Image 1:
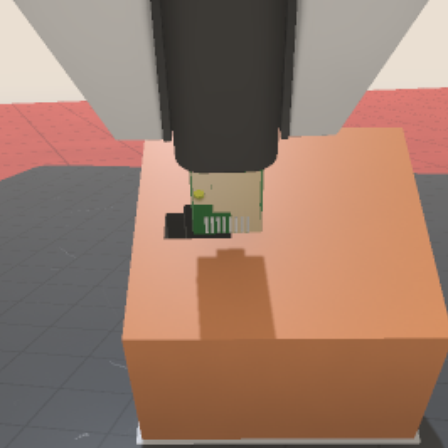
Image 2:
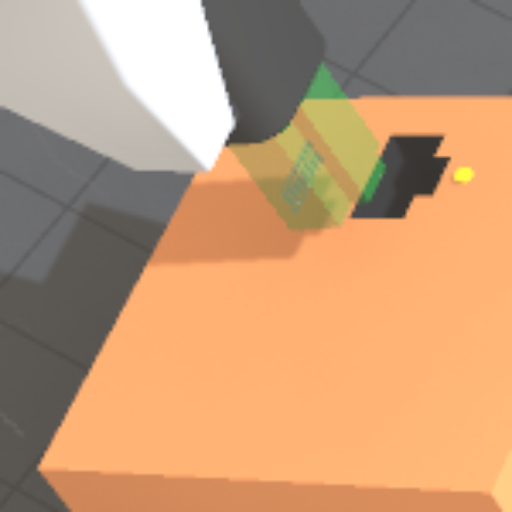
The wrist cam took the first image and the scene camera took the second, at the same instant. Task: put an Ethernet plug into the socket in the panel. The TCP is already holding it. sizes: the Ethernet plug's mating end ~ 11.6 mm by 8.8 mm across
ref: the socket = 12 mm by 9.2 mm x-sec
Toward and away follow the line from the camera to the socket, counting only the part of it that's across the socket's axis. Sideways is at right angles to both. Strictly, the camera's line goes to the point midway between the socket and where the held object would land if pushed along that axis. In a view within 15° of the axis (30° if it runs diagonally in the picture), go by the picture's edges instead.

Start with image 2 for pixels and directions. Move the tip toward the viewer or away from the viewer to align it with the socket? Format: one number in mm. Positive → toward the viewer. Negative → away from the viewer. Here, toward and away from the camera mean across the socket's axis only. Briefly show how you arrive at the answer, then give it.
Image 2: tip at [336, 189], socket at [397, 176]
Image 1: tip at [227, 220], socket at [197, 225]
Let g be the gap along the axis, d the offset away from image 2's camera, and s the offset to the right in image 2
s ≈ -6.2 mm
In image 2 it looks 2.3 mm out along the axis: 0.79 g + 0.62 d + 0.01 s = 2.3
In image 1 it looks 0.6 mm out along the axis: 0.76 g - 0.44 d + 0.48 s = 0.6
Solving: g = 4.0 mm, d = -1.3 mm
Answer: -1.3

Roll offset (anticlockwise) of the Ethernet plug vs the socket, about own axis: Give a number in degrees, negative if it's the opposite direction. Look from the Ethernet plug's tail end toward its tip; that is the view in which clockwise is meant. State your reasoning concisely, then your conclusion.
Across its tip, its midline runs from [316, 230] to [356, 148]
Matched to the socket, that would run from [315, 230] to [357, 148]
So it's rolled about 1° anticlockwise
Answer: 1

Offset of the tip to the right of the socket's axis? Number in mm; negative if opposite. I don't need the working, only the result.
-6.2

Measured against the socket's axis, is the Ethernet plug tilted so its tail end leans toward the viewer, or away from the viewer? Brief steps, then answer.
If it were straight, the Ethernet plug would be seen about 52° from end-on
It's seen about 55° from end-on
Its tail end leans 55 - 52 = 3° away from the viewer, so its tip points toward the viewer
Answer: away
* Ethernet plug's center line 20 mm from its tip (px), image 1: [225, 121]
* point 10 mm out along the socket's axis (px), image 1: [195, 179]
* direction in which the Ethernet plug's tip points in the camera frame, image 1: [0.01, 0.52, 0.85]
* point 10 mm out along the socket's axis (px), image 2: [357, 112]
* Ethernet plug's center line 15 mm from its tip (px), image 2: [266, 92]
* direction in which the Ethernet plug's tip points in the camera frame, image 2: [0.45, 0.63, 0.64]
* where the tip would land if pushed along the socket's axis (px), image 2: [352, 213]
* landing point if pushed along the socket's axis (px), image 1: [227, 237]
